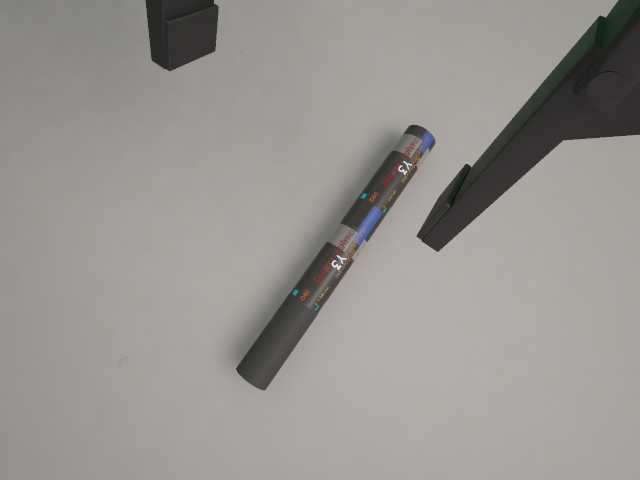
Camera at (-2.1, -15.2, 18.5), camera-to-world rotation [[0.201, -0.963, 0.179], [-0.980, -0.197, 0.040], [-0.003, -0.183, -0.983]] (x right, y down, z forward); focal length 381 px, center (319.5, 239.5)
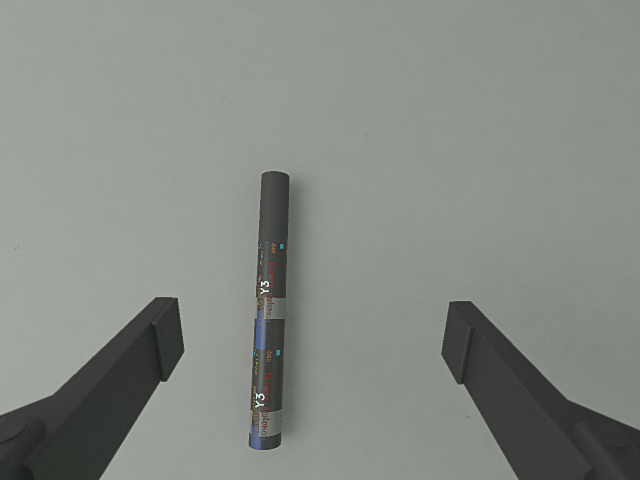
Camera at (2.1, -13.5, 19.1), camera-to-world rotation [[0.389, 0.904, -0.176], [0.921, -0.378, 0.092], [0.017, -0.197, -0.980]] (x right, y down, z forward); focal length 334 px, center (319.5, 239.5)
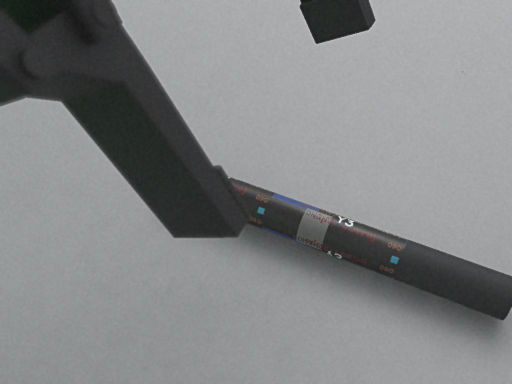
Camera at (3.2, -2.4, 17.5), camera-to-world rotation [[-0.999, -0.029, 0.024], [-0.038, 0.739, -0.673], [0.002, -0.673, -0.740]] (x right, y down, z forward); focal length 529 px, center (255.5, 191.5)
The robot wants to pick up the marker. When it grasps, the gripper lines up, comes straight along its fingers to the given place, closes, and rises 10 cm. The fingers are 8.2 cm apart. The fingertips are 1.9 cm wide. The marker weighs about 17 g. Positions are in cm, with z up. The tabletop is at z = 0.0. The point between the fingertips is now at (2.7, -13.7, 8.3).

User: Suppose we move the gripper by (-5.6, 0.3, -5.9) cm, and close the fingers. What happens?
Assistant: The fingers miss it, and close on air.

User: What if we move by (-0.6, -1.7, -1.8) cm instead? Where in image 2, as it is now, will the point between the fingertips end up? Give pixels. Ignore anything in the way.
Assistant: (263, 327)

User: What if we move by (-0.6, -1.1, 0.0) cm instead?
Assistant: (273, 323)

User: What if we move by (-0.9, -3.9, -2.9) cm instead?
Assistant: (213, 340)

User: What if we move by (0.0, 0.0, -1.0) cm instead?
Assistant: (313, 324)

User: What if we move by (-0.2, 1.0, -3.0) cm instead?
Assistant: (334, 308)

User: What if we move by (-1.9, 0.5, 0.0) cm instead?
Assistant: (305, 263)

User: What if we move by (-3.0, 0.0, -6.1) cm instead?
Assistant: (292, 263)

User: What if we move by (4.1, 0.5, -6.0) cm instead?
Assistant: (357, 397)
